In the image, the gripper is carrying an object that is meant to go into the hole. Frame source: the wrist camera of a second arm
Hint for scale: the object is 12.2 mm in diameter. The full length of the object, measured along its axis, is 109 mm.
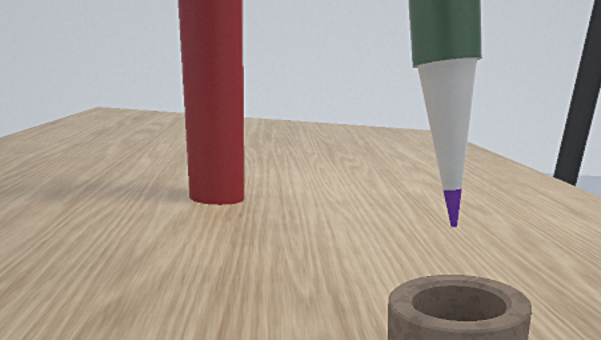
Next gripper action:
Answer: Tilt the object's tail end 6.2° right and 4.5° to the near side, pivoting on its leading end. Move the object 8.1 mm to the near side. Then slide it straight in.
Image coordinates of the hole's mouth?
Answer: (458, 298)
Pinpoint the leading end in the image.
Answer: (454, 226)
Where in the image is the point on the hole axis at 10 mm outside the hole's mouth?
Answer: (462, 248)
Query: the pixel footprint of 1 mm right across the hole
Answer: 5.3
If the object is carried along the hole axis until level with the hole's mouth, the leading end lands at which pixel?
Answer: (450, 282)
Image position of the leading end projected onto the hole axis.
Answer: (463, 239)
